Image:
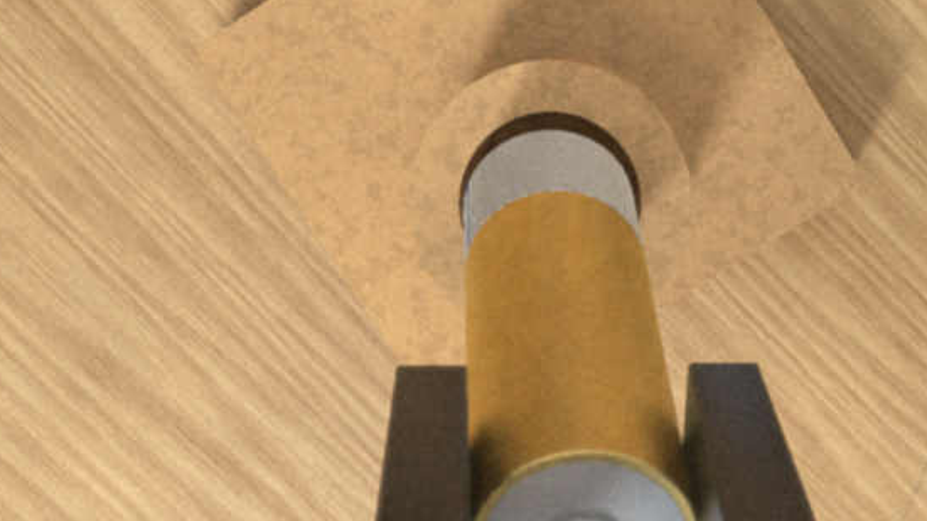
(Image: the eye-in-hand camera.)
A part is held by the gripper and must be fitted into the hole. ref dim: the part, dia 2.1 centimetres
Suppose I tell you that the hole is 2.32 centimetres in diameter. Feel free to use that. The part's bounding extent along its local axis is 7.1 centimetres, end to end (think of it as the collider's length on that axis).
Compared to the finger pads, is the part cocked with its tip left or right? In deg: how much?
0.0°
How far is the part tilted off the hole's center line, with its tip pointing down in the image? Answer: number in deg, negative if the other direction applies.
-20.7
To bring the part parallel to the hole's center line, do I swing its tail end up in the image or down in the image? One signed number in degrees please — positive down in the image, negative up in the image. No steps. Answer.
-20.7
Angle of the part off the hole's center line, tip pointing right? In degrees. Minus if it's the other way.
-4.6
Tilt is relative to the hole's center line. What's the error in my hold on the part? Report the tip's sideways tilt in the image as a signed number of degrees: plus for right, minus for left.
-4.6°
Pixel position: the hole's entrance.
(549, 203)
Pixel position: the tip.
(548, 207)
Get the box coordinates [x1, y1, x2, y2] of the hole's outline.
[459, 111, 641, 293]
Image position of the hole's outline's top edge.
(550, 111)
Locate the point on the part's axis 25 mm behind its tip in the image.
(558, 305)
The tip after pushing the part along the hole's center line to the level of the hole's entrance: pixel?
(549, 203)
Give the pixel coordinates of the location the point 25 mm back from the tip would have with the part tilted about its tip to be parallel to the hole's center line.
(540, 228)
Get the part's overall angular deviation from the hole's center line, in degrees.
21.2
